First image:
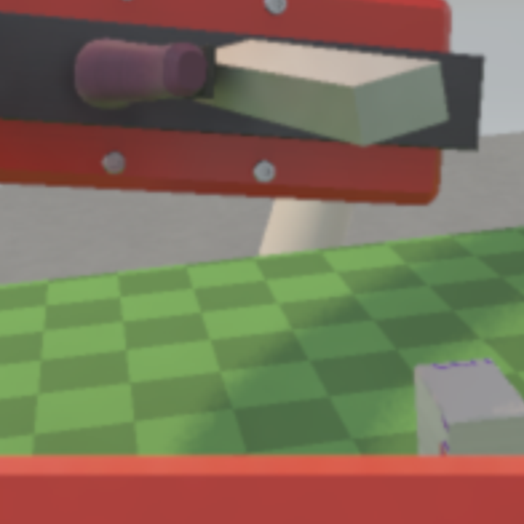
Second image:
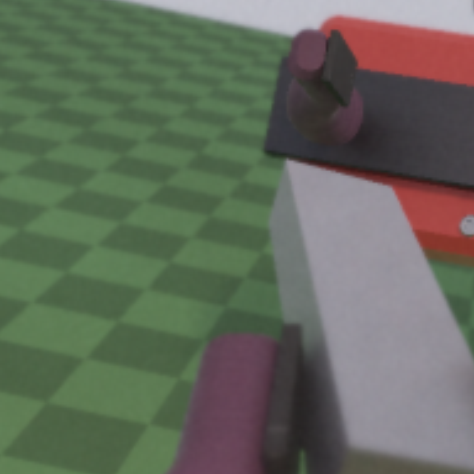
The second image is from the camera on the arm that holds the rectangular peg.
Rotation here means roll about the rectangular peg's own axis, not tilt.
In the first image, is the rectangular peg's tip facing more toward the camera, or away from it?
Toward
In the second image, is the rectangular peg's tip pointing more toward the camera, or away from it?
Away
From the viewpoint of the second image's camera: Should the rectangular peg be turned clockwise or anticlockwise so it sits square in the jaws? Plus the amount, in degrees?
18° anticlockwise
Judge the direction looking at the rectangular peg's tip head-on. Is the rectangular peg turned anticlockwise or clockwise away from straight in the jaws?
Anticlockwise
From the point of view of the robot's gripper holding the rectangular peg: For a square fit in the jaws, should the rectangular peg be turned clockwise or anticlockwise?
Anticlockwise
